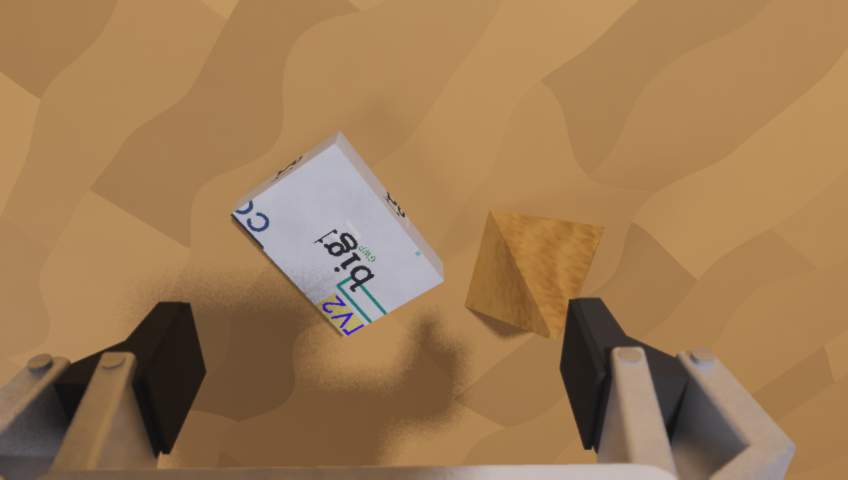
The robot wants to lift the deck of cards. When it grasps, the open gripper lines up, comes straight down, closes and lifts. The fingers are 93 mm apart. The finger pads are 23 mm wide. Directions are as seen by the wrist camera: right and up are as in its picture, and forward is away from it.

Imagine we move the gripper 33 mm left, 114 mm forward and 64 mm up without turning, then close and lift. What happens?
It slips out as the fingers close.
